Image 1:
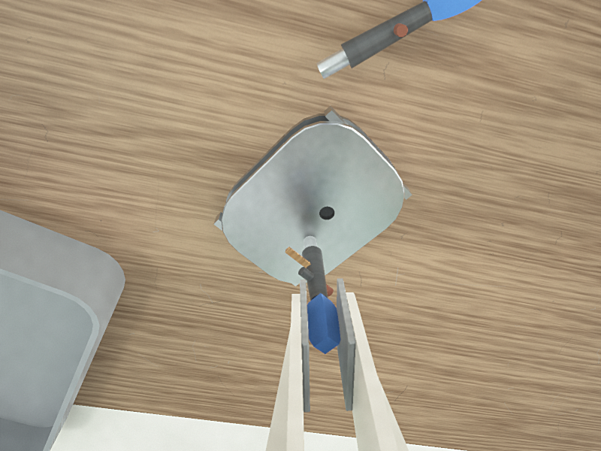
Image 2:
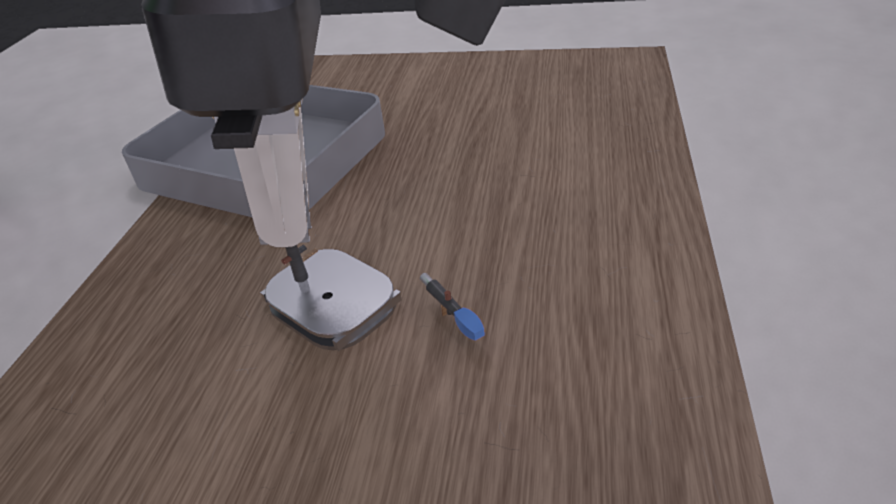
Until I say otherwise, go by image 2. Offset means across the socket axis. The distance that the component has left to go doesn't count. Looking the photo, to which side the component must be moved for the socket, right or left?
Right
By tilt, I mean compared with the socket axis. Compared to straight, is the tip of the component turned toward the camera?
No
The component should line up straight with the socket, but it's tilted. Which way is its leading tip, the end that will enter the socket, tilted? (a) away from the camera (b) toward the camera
a
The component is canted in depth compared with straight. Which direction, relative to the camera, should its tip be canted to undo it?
Toward the camera
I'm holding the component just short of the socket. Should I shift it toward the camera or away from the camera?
I should shift it toward the camera.
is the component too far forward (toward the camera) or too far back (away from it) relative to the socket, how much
too far back, 9.5 mm
